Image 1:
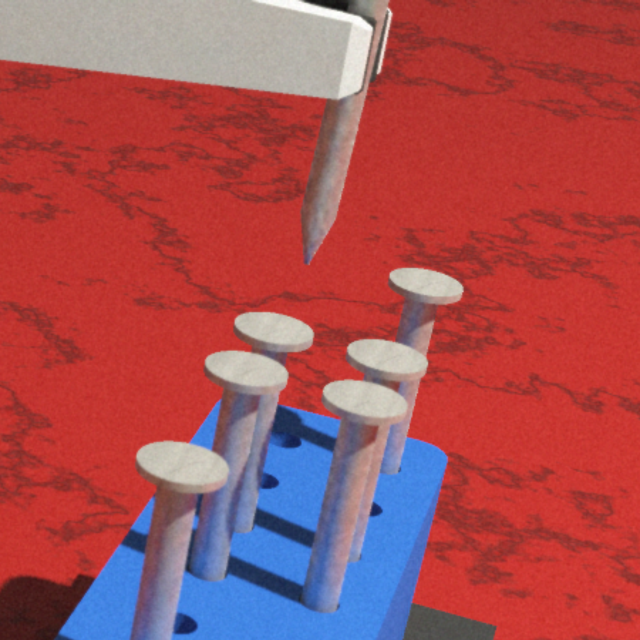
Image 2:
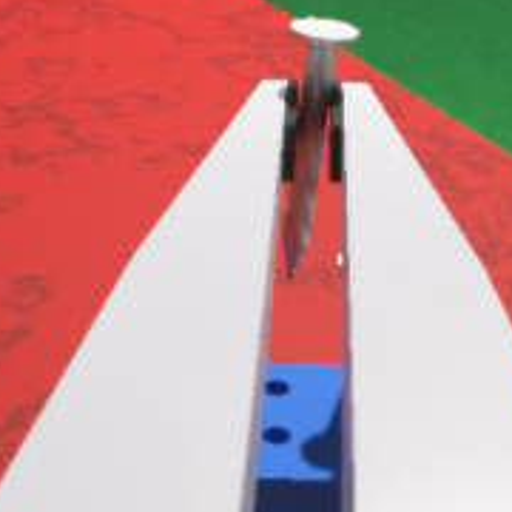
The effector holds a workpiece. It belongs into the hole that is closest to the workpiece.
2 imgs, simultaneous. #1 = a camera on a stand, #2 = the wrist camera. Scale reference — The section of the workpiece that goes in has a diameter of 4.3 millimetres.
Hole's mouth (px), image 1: (260, 479)
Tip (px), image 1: (306, 263)
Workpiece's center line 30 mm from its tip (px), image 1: (363, 26)
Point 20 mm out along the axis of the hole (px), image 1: (289, 337)
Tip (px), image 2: (290, 279)
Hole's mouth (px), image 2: (276, 435)
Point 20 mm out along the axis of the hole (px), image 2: (282, 335)
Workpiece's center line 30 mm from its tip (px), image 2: (316, 93)
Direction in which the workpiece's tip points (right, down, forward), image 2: [-0.11, 0.96, 0.24]
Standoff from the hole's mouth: 30 mm
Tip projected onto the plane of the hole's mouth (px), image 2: (280, 434)
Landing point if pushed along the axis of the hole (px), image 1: (261, 482)
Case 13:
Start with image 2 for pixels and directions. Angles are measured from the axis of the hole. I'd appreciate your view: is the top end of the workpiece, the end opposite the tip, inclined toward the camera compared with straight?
No
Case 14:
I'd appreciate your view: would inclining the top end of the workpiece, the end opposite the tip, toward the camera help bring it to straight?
Yes
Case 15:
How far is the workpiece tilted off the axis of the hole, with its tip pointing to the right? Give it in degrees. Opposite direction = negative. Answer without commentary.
-4
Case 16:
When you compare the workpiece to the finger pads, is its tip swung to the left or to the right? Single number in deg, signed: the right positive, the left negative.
-6
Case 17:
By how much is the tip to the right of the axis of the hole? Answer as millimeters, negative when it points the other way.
1
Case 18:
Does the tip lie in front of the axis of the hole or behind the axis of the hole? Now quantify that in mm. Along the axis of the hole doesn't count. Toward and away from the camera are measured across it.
0 mm
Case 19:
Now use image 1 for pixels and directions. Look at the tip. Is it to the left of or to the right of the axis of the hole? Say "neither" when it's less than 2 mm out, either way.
neither
